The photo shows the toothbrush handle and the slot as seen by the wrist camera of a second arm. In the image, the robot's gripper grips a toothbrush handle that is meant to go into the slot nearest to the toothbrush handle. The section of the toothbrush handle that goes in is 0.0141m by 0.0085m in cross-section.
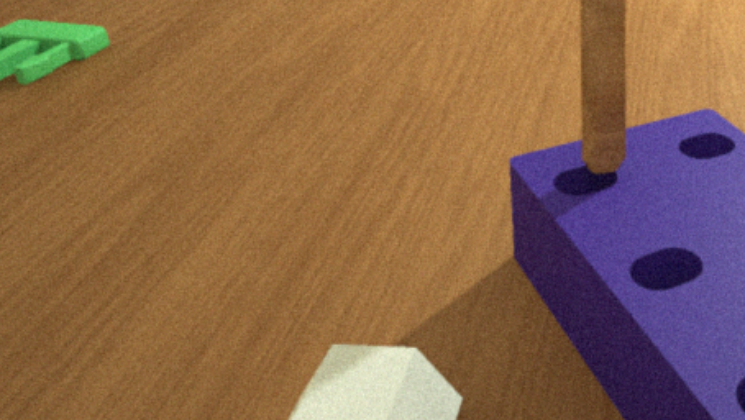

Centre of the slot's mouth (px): (585, 179)
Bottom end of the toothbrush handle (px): (604, 170)
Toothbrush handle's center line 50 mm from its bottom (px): (603, 6)
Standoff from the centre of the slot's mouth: 1.5 mm
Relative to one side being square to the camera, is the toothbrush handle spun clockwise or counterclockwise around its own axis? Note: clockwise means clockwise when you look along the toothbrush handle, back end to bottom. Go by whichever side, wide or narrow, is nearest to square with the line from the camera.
Counterclockwise
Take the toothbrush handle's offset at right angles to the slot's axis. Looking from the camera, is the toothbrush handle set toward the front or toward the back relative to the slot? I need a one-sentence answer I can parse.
It is set toward the back.
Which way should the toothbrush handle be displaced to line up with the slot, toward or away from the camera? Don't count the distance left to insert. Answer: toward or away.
toward
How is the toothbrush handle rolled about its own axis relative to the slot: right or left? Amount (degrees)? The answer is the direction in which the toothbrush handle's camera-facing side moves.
Left, 1°
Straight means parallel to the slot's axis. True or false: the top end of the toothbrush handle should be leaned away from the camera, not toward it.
False
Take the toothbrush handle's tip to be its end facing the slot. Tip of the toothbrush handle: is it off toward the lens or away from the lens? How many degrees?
Toward the lens, 19°
